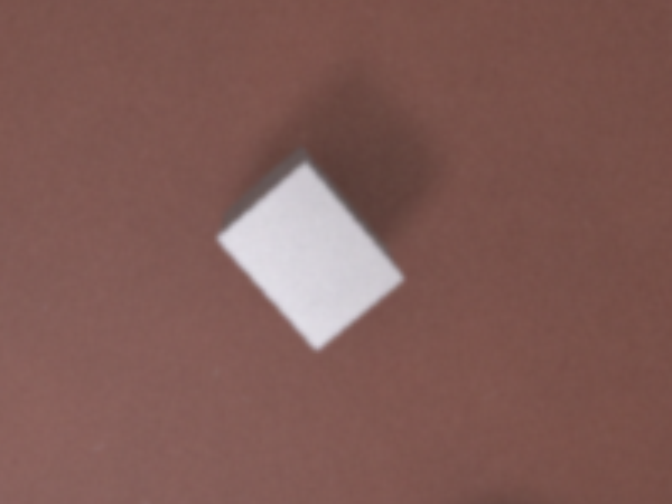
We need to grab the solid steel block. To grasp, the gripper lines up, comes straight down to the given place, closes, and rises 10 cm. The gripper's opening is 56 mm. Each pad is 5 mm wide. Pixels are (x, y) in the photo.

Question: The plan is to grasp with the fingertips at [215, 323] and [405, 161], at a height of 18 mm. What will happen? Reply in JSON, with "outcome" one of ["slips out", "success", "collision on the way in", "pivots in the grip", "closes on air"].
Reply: {"outcome": "success"}
